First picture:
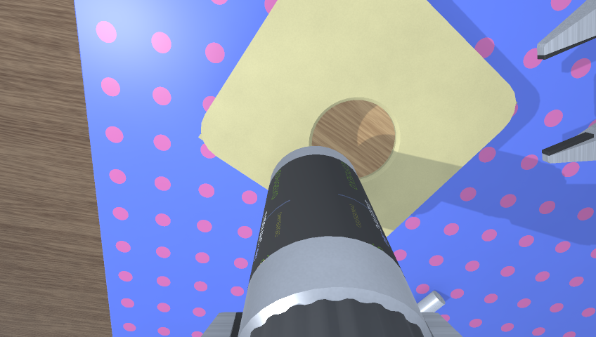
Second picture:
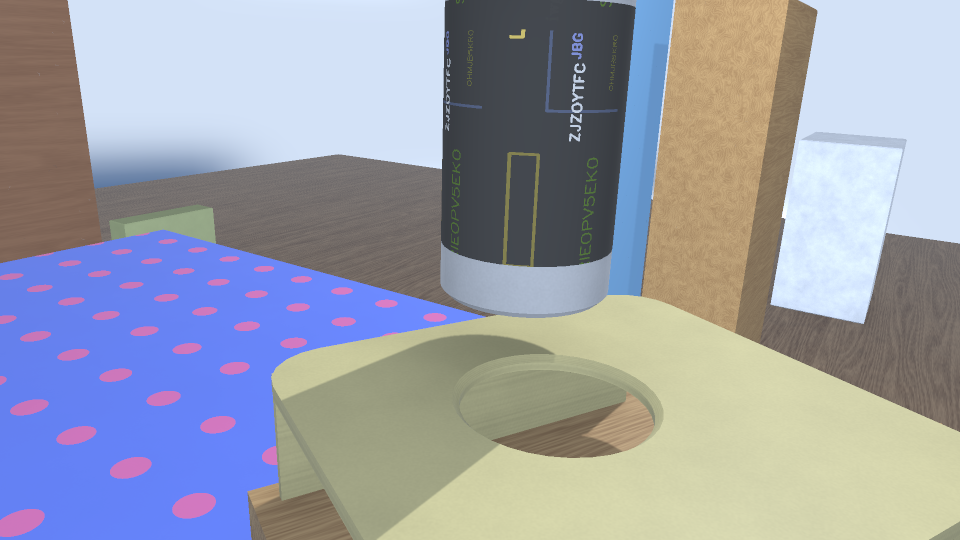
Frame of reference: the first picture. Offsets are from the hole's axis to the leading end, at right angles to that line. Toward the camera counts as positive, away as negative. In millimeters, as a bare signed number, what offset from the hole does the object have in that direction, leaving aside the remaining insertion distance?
-10
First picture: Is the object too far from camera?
Yes
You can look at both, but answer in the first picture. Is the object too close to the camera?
No.
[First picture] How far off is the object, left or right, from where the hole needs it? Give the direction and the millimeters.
32 mm left
